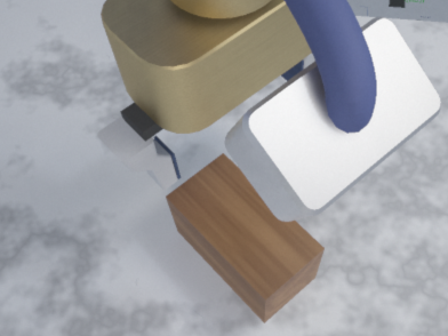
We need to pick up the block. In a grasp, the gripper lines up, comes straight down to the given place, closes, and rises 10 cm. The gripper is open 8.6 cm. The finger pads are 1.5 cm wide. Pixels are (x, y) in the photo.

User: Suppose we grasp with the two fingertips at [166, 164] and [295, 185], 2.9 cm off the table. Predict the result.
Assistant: It slips out as the fingers close.
